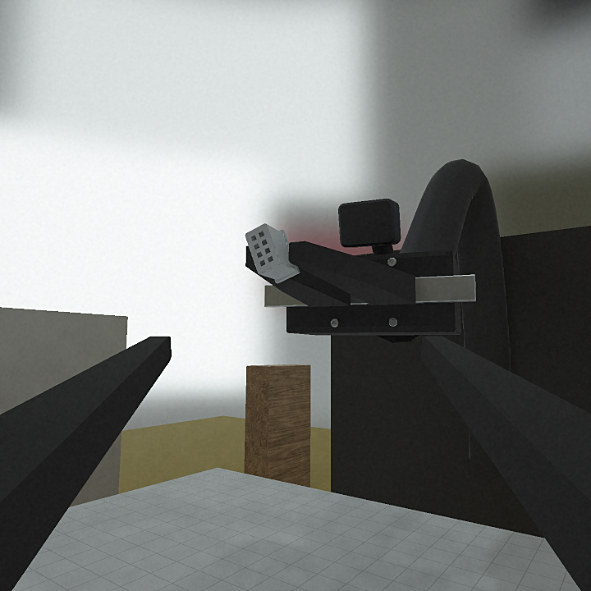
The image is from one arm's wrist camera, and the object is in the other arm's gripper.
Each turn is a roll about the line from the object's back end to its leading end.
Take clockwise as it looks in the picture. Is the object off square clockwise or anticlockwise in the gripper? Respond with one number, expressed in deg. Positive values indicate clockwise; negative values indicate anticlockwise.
-22
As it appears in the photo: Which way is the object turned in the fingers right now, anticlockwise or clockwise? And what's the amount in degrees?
22° anticlockwise
